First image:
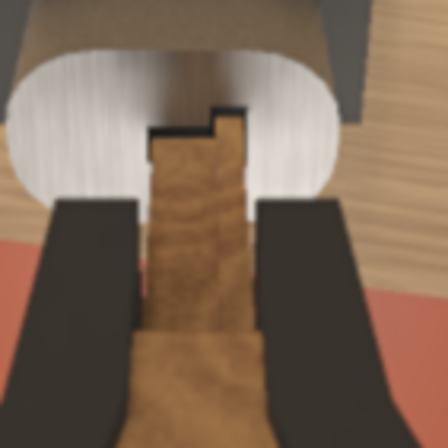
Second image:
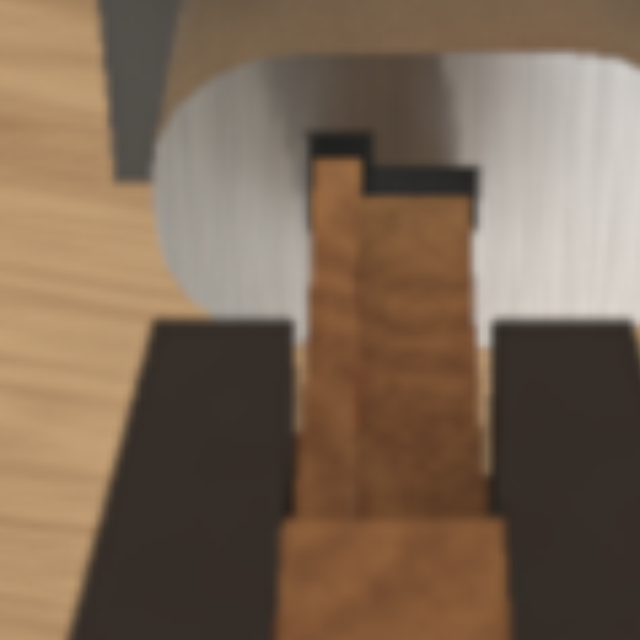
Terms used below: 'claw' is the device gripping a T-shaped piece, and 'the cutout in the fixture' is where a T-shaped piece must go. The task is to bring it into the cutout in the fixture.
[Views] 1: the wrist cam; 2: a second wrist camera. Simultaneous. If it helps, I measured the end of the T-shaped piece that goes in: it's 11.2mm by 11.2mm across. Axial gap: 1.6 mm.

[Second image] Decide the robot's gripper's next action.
It's lined up and straight, so guide it straight in.
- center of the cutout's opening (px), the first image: (197, 145)
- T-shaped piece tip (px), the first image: (197, 151)
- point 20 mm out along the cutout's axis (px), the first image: (196, 261)
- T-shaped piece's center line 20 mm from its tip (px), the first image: (197, 269)
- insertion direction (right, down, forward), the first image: [0.00, -0.51, 0.86]
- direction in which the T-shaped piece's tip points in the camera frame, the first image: [0.00, -0.51, 0.86]
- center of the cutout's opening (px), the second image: (393, 198)
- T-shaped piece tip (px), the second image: (393, 217)
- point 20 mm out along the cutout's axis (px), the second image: (393, 393)
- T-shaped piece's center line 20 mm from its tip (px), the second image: (393, 416)
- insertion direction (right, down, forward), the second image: [0.00, -0.51, 0.86]
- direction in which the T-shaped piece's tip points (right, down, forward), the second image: [0.00, -0.51, 0.86]
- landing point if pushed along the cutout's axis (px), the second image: (393, 203)
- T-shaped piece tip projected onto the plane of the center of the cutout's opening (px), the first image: (197, 142)
